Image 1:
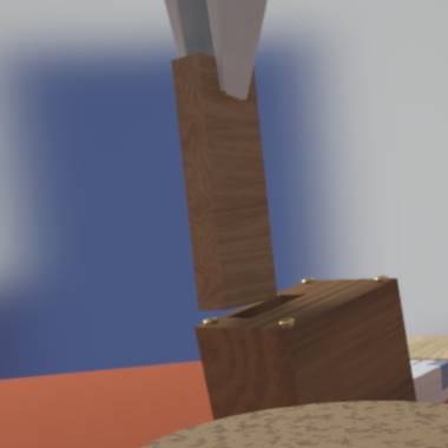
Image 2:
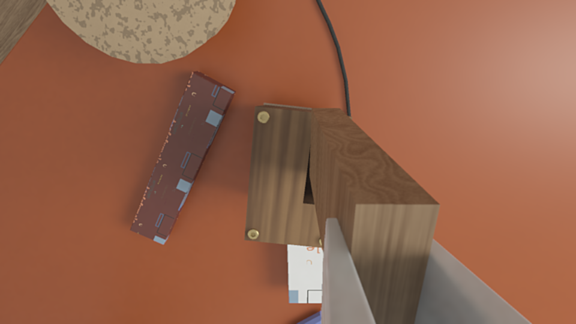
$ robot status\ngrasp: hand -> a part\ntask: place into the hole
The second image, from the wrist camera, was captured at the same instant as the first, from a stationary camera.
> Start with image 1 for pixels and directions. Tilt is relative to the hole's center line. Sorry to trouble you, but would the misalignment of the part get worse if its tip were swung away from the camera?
No

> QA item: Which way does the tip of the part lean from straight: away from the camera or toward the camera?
The tip leans 5.9° toward the camera.

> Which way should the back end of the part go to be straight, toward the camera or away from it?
Toward the camera, by 5.9°.

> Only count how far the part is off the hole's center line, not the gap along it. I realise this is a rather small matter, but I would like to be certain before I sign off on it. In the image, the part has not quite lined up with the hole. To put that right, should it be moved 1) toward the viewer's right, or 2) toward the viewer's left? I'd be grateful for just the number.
1

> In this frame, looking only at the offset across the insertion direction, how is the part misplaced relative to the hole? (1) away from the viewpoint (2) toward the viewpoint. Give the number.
2

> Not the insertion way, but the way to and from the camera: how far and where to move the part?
15 mm farther from the camera

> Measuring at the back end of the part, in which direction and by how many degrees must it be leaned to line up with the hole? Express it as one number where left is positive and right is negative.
+4.9°
